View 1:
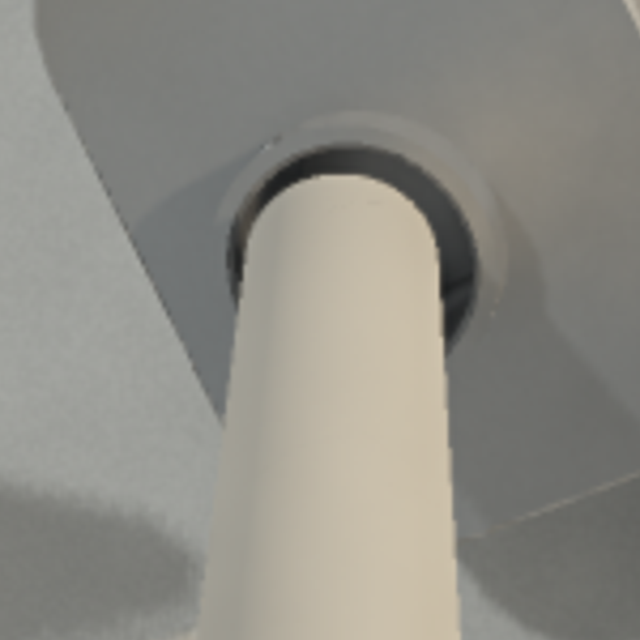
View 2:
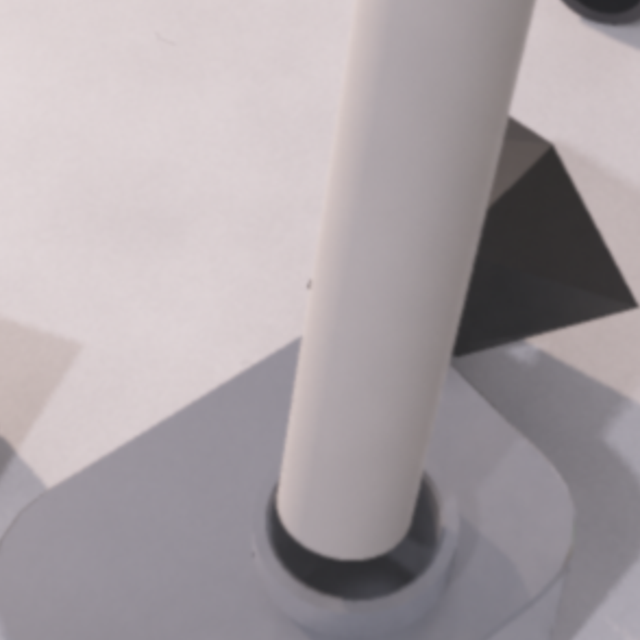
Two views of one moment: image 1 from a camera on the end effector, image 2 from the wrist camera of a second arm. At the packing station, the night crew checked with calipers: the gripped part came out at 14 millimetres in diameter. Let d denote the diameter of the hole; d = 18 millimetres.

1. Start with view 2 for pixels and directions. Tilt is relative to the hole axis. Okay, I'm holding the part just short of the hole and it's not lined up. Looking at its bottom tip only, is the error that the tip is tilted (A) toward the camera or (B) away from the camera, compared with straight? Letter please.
A
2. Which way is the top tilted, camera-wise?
Away from the camera.
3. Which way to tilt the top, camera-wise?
Toward the camera.
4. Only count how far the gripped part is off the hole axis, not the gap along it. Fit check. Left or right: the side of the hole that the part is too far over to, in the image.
Left
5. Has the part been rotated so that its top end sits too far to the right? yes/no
yes
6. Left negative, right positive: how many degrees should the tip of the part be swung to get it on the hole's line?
6.8°
